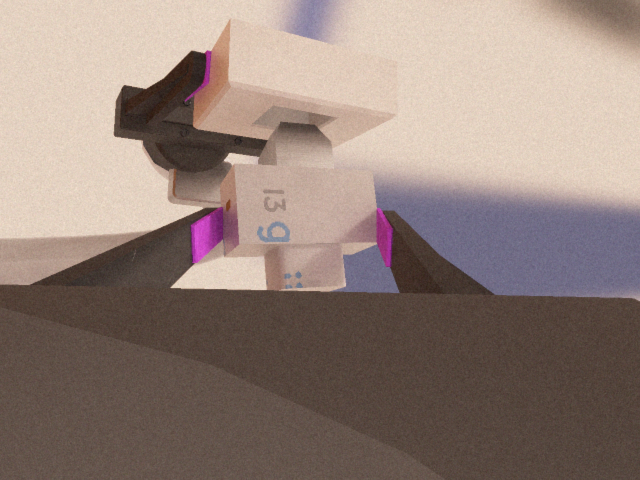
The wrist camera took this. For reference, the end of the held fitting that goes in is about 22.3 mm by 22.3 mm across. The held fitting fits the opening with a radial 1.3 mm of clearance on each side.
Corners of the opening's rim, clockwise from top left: [252, 125], [274, 106], [335, 118], [308, 135]

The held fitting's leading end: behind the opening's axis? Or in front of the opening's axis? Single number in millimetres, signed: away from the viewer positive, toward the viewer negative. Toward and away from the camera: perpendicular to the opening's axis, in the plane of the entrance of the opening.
0

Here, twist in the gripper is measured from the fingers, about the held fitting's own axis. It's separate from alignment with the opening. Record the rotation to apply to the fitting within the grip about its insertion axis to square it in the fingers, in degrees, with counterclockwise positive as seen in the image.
+24°

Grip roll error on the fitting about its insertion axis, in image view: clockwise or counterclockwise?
clockwise
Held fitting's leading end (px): [291, 130]

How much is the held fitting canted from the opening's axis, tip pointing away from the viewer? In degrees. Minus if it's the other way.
7

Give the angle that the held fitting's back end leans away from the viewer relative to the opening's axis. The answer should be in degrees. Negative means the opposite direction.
-7
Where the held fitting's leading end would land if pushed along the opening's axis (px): [292, 122]
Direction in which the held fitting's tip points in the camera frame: [-0.09, -0.98, 0.19]
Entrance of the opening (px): [292, 121]

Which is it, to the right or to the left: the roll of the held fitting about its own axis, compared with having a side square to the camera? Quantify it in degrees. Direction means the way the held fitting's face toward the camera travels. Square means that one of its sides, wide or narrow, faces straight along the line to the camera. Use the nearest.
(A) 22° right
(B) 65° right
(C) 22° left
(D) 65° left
A
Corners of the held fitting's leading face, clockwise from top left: [280, 121], [314, 124], [302, 139], [269, 136]
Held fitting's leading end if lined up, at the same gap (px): [292, 130]
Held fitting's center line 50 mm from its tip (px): [302, 256]

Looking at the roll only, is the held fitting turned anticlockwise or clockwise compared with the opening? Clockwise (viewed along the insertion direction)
Anticlockwise

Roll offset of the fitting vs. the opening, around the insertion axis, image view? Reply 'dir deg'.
ccw 3
